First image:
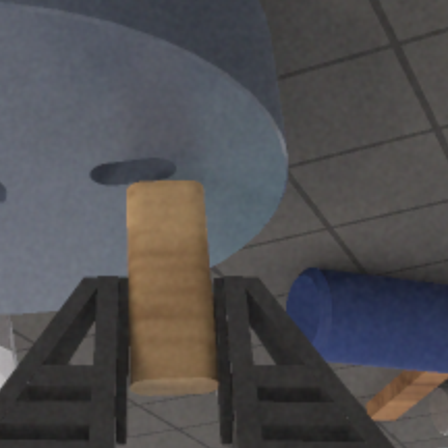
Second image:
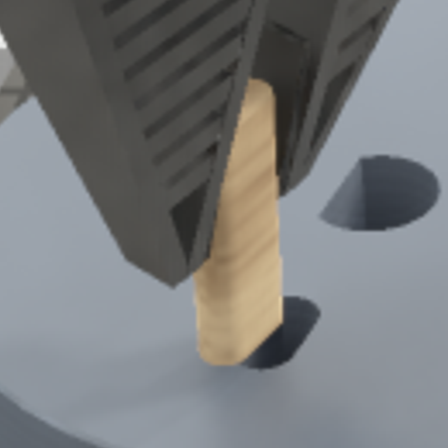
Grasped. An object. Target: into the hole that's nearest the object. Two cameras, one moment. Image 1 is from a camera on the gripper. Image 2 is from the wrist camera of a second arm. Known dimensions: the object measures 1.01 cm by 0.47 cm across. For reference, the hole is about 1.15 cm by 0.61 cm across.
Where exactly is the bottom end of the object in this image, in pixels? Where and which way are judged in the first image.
(165, 190)
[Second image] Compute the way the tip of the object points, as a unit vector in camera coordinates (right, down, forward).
[0.01, 0.77, 0.64]
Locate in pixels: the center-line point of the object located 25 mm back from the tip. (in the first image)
(174, 384)
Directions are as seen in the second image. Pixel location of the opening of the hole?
(276, 332)
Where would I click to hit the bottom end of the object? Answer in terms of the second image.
(241, 333)
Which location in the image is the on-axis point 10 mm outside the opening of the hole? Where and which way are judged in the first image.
(135, 243)
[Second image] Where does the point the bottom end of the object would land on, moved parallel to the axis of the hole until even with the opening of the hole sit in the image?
(243, 353)
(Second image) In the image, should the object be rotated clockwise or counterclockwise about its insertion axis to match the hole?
counterclockwise
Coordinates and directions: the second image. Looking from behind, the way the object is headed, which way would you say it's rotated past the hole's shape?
Clockwise.
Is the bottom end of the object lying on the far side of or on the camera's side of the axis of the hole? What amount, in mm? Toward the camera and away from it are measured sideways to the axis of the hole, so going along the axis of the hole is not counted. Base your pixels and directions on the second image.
camera's side, 2.6 mm
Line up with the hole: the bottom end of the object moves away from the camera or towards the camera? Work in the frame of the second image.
away
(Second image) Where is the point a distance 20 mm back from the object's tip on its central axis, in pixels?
(231, 158)
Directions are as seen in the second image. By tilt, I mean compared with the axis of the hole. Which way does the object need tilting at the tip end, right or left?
Right
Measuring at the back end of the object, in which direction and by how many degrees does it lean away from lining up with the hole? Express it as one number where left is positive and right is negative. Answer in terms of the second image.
-3.2°
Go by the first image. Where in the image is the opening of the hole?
(132, 172)
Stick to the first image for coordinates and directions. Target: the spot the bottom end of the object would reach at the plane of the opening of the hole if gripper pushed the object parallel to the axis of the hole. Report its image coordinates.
(164, 174)
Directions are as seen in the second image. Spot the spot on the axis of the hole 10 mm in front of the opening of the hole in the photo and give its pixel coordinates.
(266, 246)
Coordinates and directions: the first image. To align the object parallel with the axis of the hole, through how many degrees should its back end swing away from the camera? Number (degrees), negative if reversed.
3.8
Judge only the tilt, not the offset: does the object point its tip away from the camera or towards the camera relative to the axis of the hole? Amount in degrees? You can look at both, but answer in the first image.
away, 3.8 degrees
